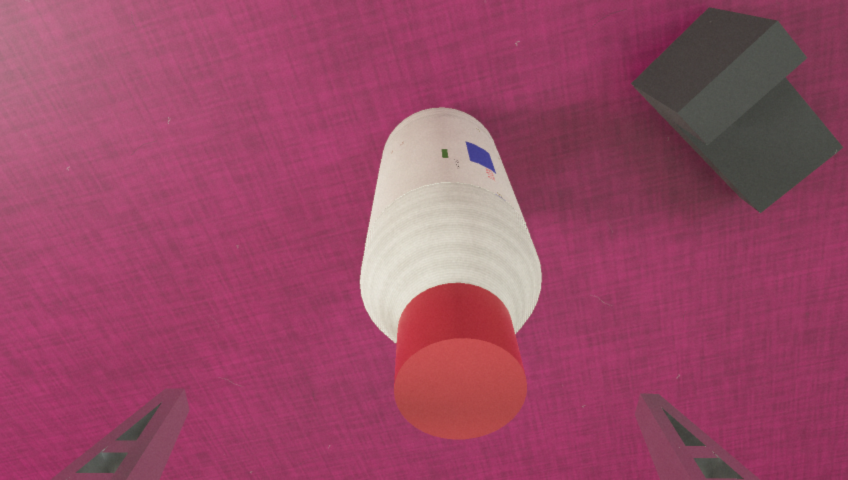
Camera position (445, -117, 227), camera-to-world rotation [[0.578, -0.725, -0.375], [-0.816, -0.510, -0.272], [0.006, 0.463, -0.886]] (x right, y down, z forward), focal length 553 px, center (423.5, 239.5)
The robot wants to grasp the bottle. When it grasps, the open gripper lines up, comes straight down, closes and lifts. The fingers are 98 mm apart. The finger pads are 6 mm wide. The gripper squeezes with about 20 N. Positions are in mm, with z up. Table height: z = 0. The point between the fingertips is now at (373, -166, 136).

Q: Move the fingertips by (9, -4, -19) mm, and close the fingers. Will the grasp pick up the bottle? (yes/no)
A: yes

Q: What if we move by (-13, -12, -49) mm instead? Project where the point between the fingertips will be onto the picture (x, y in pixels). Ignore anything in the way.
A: (423, 331)
